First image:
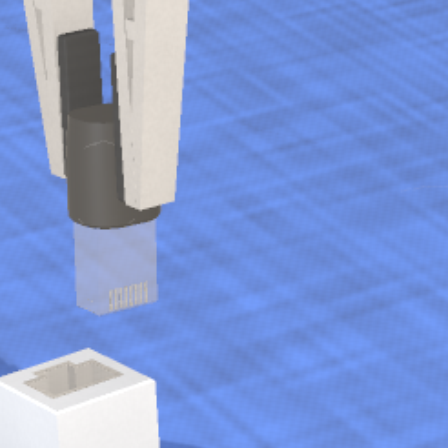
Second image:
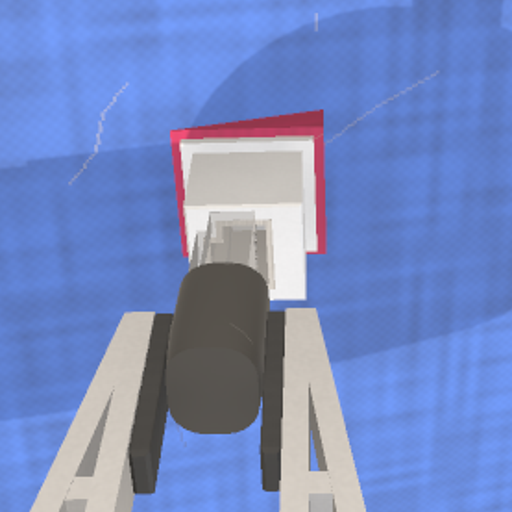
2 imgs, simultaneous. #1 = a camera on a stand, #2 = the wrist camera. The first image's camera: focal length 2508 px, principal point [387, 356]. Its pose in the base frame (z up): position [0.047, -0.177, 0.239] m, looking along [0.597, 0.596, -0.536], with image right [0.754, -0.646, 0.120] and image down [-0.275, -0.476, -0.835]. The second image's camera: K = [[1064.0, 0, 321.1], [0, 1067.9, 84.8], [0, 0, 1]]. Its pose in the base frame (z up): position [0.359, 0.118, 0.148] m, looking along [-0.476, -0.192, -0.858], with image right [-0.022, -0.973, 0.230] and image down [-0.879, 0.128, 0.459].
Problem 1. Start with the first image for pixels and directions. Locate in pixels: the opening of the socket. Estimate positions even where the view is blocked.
[73, 378]
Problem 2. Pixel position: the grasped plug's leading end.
[117, 304]
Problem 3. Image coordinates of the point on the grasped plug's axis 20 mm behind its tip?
[113, 187]
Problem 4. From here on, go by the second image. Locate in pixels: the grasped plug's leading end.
[234, 243]
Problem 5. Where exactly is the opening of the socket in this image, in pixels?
[245, 255]
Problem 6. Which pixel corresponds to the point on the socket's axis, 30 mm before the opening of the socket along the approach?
[234, 389]
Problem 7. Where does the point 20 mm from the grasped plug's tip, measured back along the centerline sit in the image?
[222, 327]
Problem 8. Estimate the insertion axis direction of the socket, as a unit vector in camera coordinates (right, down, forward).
[-0.01, -0.48, 0.88]
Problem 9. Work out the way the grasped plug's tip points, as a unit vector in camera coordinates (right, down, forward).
[0.01, -0.42, 0.91]
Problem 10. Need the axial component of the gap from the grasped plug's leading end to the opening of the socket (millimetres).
10.2
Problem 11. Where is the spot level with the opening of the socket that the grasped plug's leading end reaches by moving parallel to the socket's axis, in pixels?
[238, 204]
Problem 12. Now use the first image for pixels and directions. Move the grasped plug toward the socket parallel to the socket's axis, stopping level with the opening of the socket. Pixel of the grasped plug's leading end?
[121, 360]
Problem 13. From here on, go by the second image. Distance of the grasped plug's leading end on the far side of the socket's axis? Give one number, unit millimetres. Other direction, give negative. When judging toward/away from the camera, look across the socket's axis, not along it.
-9.9
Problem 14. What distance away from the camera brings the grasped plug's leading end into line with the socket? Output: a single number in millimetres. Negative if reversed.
9.9
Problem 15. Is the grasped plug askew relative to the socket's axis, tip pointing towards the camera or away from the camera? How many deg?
3° away
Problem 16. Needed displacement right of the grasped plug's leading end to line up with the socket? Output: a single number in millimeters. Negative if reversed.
1.9
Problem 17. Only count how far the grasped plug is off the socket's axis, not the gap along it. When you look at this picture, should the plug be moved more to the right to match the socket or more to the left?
right
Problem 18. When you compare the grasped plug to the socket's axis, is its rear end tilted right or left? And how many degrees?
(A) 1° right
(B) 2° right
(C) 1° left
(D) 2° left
D
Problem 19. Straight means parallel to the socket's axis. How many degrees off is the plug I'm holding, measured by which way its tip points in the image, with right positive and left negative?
2°
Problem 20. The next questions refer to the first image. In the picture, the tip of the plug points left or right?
left
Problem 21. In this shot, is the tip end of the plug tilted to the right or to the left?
It's tilted to the left.
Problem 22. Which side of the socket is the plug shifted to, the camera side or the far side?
The far side, 6.0 mm.
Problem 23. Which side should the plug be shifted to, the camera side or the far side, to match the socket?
The camera side, 6.0 mm.
